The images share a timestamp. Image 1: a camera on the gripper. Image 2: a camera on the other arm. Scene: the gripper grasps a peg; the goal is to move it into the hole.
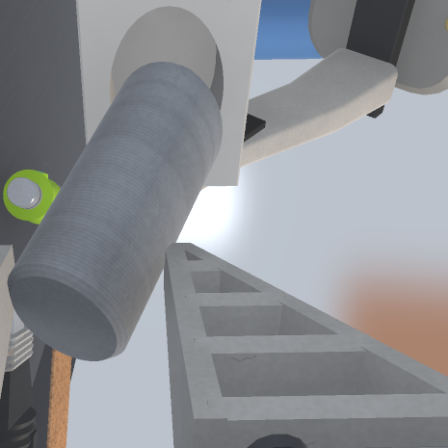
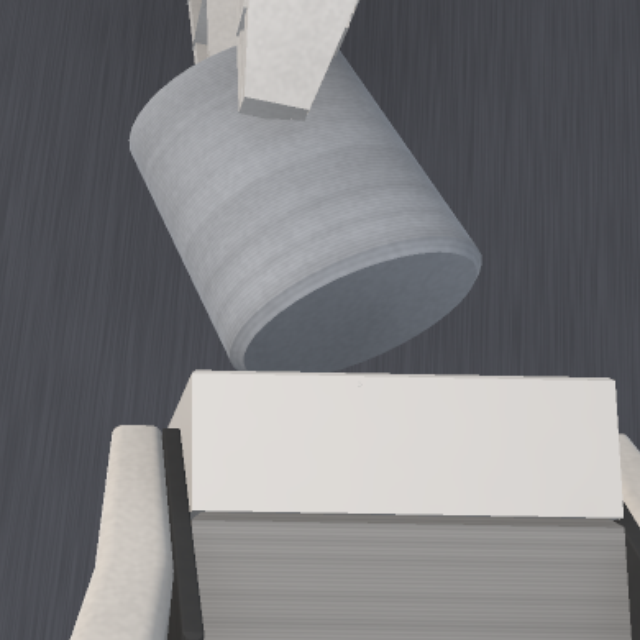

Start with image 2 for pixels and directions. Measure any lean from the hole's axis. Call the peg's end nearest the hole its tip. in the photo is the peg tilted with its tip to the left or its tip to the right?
right
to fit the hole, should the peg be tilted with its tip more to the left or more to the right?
left
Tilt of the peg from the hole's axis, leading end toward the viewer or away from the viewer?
Toward
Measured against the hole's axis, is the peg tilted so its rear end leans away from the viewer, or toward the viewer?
Away
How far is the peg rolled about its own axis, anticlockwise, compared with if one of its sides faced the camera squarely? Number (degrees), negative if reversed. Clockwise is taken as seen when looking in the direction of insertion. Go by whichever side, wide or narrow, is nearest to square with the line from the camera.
17
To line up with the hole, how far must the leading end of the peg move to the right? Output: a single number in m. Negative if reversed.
0.000
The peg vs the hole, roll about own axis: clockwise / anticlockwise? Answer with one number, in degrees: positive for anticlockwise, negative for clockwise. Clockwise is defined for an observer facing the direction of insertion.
-10
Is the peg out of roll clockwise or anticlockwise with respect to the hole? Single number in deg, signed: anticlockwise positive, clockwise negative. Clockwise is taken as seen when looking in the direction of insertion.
-10
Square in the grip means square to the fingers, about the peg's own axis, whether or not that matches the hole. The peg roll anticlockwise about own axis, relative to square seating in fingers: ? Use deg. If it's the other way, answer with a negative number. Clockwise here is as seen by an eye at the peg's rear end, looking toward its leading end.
-6
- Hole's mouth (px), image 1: (166, 94)
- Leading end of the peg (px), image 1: (169, 124)
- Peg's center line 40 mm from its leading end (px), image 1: (63, 323)
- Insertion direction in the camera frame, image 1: [-0.02, -0.70, 0.71]
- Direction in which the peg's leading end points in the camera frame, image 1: [0.40, -0.82, 0.42]
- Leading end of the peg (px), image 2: (359, 318)
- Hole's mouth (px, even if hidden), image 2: (362, 407)
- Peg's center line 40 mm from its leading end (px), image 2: (234, 102)
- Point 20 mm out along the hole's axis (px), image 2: (358, 235)
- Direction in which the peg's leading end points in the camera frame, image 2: [0.28, 0.79, -0.55]
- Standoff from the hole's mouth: 0.010 m
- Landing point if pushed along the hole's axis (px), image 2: (362, 407)
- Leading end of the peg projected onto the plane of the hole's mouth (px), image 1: (166, 95)
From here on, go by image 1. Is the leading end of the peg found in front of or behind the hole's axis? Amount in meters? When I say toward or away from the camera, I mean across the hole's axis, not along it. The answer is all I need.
0.000 m
